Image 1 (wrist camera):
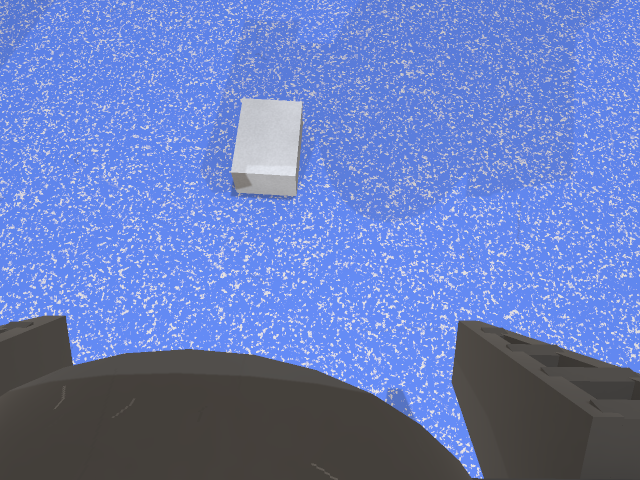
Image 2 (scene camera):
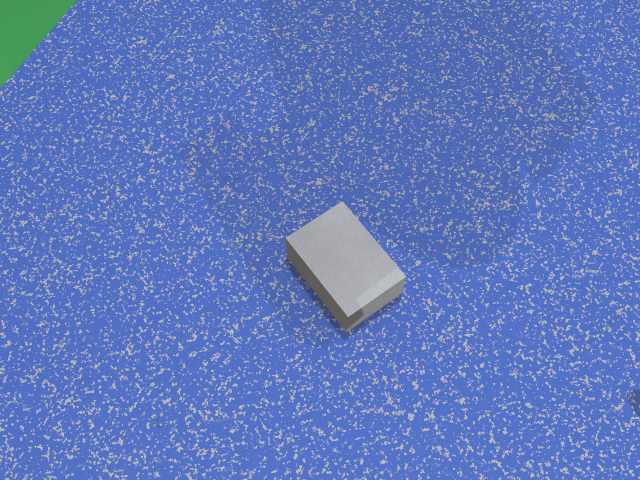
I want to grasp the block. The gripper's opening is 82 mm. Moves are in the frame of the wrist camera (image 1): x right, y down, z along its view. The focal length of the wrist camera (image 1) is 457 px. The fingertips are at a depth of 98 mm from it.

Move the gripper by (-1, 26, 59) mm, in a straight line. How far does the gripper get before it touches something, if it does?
About 44 mm
